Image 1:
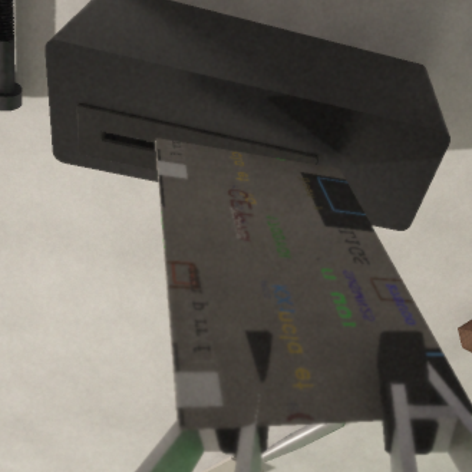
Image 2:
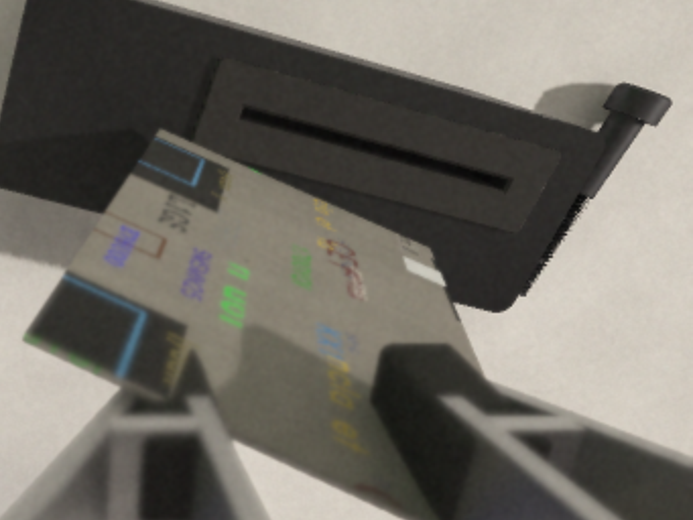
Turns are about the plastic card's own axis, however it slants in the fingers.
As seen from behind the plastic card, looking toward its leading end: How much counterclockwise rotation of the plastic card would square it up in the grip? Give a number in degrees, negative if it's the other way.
+20

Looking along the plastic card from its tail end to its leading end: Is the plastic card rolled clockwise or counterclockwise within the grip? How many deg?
20 deg clockwise

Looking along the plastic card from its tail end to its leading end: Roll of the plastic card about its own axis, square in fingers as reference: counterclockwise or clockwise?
clockwise

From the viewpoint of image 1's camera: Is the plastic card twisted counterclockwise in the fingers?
no
